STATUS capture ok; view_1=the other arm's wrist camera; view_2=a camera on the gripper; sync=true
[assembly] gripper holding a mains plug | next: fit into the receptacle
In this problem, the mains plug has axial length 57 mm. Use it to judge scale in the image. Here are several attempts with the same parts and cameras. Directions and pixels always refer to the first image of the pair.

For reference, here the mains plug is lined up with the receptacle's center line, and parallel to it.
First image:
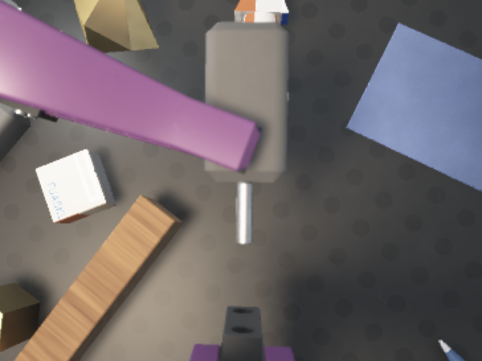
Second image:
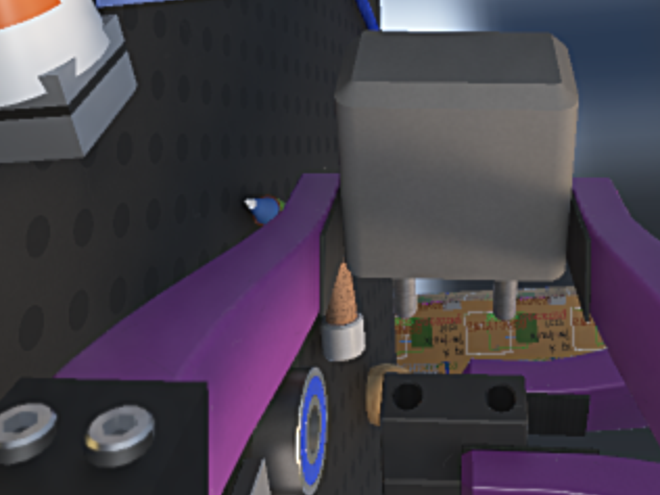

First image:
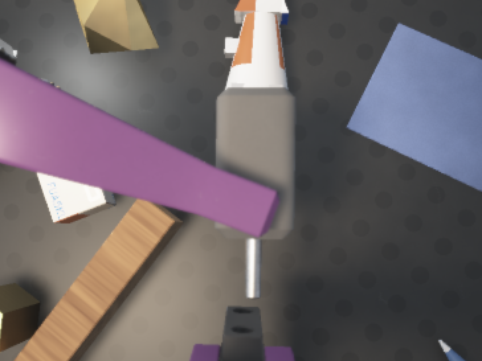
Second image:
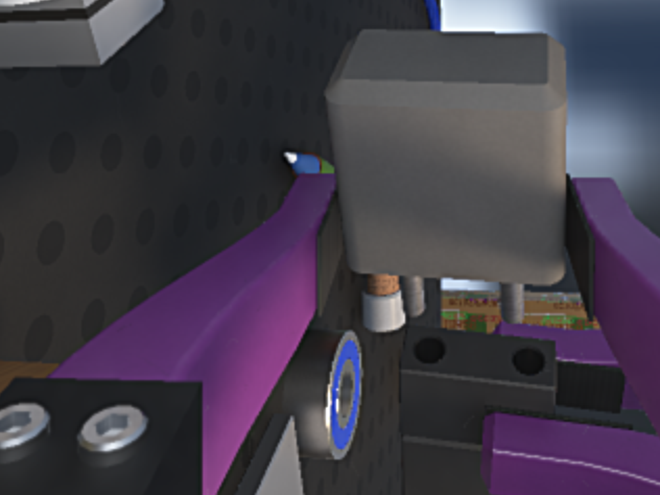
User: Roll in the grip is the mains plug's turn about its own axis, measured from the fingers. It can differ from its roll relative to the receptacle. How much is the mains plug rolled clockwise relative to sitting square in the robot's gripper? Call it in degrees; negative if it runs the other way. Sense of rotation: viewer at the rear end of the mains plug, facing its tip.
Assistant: 6.0

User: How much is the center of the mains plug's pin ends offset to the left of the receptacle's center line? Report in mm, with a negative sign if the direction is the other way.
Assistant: -2.6

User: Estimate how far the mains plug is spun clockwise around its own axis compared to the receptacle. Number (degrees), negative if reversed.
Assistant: 0.2

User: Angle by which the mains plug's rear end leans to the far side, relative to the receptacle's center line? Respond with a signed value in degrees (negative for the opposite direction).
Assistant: 3.0

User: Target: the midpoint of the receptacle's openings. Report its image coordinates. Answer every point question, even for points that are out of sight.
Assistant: x=243, y=319

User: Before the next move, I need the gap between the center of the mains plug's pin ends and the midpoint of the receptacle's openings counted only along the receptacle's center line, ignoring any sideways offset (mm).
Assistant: 7.4

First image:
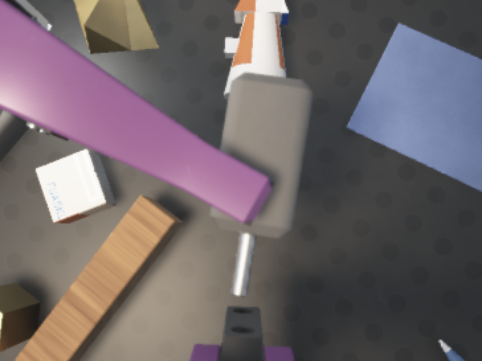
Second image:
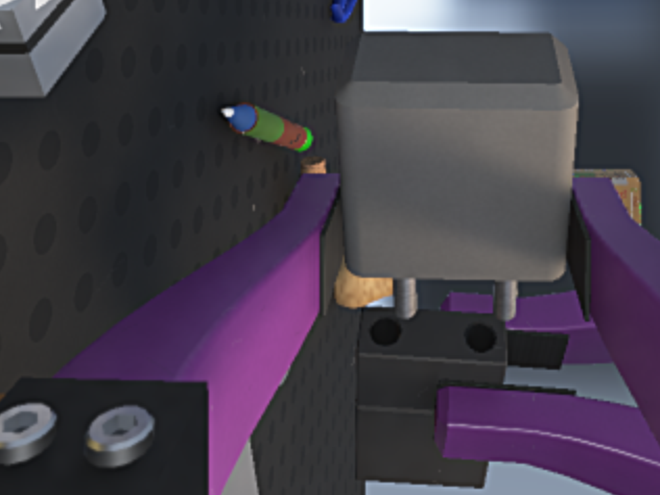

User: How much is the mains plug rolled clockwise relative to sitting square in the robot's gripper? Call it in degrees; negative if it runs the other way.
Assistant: 0.0

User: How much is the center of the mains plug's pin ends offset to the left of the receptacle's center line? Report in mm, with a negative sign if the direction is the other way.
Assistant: 1.3

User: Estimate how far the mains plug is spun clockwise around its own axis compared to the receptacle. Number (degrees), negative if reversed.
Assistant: 0.0

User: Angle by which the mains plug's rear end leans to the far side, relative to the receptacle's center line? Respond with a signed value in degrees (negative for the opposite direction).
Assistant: 3.8

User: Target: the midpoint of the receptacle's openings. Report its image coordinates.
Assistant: x=243, y=319

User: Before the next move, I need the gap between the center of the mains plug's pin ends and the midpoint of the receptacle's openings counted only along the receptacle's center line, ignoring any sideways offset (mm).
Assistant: 9.5

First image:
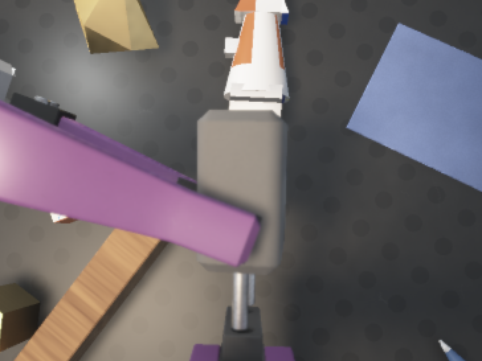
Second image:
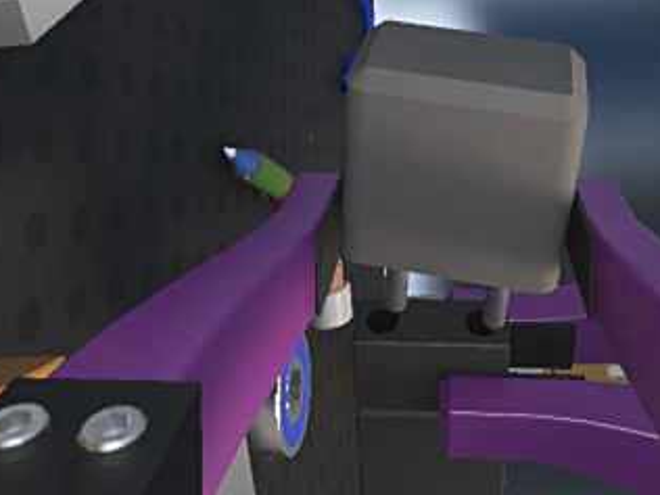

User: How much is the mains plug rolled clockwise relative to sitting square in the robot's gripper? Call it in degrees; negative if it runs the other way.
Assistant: 6.4

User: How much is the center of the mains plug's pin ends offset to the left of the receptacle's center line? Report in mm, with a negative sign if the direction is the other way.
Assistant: -0.2

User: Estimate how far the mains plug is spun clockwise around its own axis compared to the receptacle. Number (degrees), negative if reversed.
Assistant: 6.4

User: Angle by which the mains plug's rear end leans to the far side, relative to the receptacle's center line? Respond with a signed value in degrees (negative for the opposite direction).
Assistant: -4.6

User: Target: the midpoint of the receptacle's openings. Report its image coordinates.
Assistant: x=243, y=319

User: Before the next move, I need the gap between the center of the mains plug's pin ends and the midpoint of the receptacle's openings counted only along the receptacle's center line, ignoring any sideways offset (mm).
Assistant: 1.8

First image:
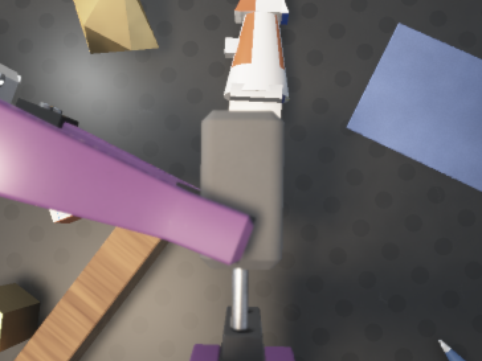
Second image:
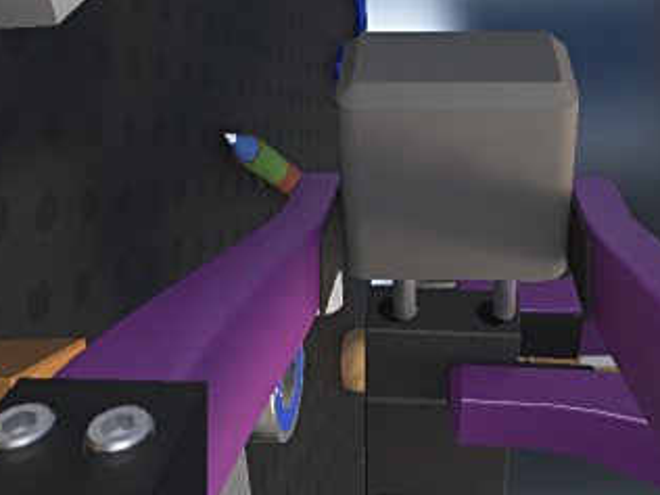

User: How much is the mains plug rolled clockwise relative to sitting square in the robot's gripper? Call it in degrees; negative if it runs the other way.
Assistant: -1.3

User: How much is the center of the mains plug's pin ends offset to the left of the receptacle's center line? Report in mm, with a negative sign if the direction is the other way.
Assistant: 1.1

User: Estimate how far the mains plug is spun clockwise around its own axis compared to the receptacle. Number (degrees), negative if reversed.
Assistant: -0.7

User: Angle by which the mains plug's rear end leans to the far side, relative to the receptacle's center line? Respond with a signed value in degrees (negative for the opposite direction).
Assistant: 2.0

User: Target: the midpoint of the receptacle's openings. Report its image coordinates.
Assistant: x=243, y=319

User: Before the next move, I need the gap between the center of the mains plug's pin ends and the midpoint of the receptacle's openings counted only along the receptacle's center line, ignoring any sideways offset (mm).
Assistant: 0.5
